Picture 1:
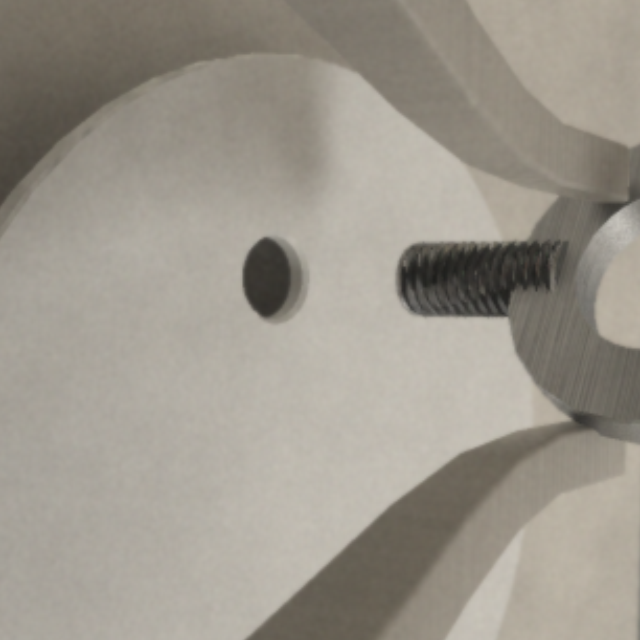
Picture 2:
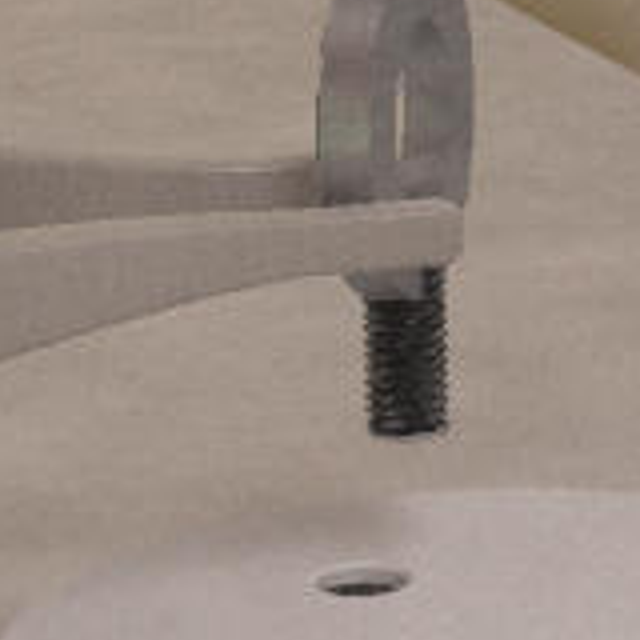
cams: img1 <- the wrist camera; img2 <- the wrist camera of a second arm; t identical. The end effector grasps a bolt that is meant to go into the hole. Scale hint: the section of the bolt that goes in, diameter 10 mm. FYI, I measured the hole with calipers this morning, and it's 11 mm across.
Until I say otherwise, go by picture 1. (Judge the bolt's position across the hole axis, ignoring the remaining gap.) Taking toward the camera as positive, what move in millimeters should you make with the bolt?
6 mm
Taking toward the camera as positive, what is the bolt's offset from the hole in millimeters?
-6 mm
